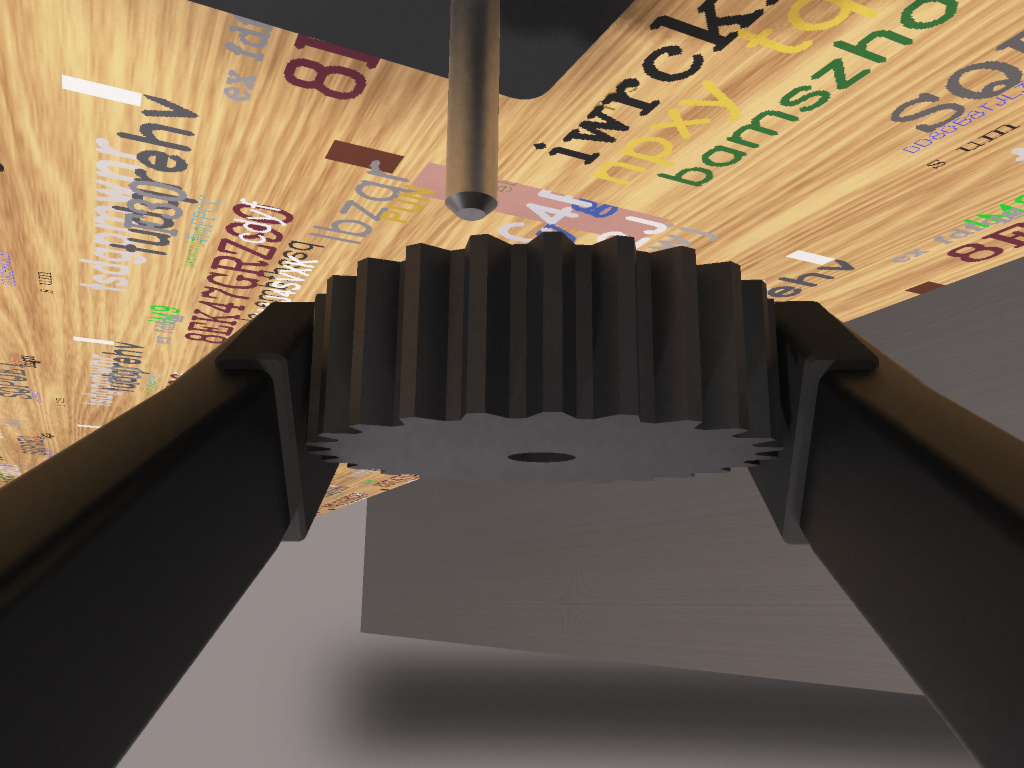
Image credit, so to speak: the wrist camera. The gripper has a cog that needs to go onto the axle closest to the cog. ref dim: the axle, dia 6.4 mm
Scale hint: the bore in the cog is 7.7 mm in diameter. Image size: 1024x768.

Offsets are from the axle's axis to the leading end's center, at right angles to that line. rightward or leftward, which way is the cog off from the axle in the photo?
rightward
